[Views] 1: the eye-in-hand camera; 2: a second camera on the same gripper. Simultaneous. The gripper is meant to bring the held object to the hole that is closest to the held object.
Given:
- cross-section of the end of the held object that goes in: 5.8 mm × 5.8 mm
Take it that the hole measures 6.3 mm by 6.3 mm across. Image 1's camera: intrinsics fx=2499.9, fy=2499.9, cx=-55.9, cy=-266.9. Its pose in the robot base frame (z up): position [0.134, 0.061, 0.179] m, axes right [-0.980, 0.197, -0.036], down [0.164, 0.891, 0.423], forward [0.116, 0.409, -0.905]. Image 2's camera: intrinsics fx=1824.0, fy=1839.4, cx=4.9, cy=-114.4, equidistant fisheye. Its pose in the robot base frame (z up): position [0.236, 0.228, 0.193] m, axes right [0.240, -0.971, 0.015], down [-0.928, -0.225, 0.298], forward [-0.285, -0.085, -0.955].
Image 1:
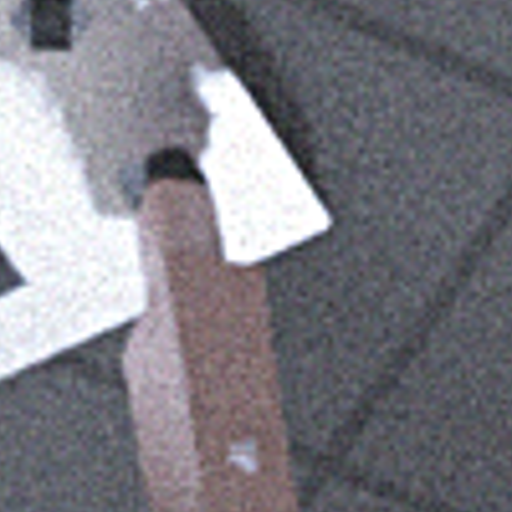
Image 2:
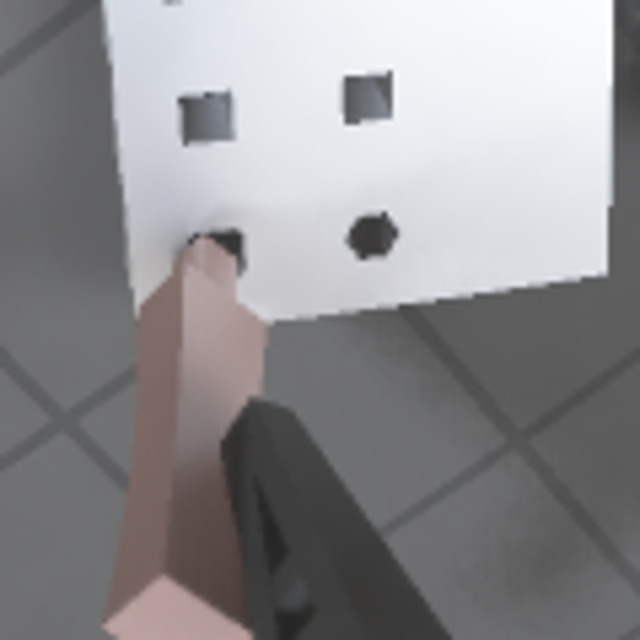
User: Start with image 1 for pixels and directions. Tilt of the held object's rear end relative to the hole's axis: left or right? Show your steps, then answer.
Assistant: Tip at [174, 202]
20 mm back along its center line: [203, 391]
If it were straight, that would be at [187, 366]
The difference has a component of 14.9 px right
At about 13.83 px/mm, that's 14.9 / 13.83 = 1.1 mm
Its rear end leans asin(1.1 / 20) = 3° that way, so its tip points left
=> Right
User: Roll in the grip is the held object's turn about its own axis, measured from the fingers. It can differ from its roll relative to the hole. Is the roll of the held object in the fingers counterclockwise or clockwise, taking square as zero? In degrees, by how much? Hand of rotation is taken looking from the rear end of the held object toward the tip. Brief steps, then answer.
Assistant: Across its tip, its midline runs from [146, 198] to [202, 206]
Square in the fingers, that would run from [145, 202] to [203, 202]
So it's rolled about 12° clockwise
=> Clockwise, 12°
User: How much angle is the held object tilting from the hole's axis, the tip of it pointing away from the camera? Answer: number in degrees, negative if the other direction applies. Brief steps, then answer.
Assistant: Tip at [174, 202]
20 mm back along its center line: [203, 391]
If it were straight, that would be at [187, 366]
The difference has a component of 27.1 px away from the camera
At about 10.98 px/mm, that's 27.1 / 10.98 = 2.5 mm
Its rear end leans asin(2.5 / 20) = 7° that way, so its tip points toward the camera
=> -7
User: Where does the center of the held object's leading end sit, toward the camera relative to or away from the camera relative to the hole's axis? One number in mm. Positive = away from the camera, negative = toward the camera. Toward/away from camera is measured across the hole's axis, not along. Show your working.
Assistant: Image 1: tip at [174, 202], hole at [165, 186]
Image 2: tip at [205, 259], hole at [217, 256]
Let g be the gap along the axis, d the offset away from image 1's camera, and s the offset to the right in image 1
s ≈ 0.6 mm
In image 1 it looks 1.3 mm out along the axis: 0.58 g + 0.82 d = 1.3
In image 2 it looks 0.1 mm out along the axis: 0.5 g - 0.49 d + 0.72 s = 0.1
Solving: g = 0.5 mm, d = 1.2 mm
=> 1.2
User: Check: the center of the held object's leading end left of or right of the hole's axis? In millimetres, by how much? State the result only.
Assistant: Right, 0.6 mm
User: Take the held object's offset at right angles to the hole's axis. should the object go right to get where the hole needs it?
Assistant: no
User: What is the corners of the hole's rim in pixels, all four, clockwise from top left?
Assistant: [111, 174], [180, 141], [218, 197], [150, 230]
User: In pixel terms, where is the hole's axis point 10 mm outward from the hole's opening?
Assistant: [170, 263]
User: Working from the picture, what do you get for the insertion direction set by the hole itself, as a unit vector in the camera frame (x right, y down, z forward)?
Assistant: [0.04, -0.42, 0.91]
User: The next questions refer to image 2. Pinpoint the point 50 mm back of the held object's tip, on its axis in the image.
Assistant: [191, 535]
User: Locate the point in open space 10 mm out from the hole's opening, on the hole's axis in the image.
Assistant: [228, 301]
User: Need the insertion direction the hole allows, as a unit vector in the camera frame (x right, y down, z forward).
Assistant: [-0.02, -0.30, 0.95]
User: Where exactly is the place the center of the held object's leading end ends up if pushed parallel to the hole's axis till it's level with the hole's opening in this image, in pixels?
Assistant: [204, 257]
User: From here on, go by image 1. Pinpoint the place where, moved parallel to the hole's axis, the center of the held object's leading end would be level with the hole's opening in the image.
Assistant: [173, 198]
